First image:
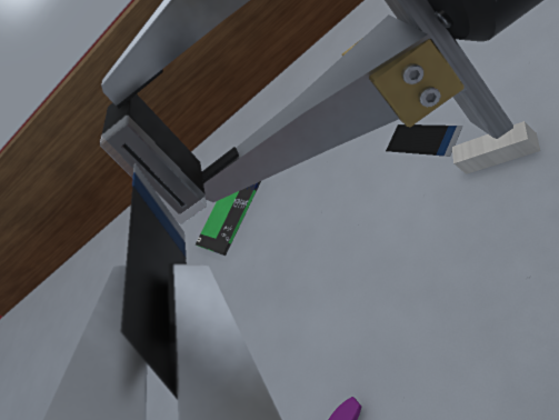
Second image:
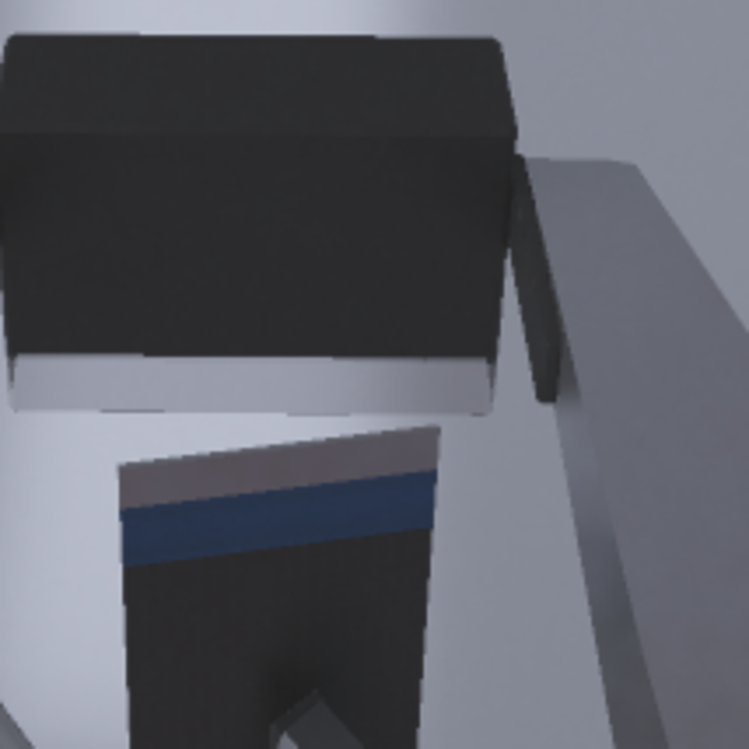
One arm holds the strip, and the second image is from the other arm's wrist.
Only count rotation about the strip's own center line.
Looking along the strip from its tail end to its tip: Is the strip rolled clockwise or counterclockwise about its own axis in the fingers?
counterclockwise

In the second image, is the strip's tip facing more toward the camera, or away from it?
toward

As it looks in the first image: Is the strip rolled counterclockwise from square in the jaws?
yes

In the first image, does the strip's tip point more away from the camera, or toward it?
away

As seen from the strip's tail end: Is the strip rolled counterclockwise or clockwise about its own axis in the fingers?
counterclockwise
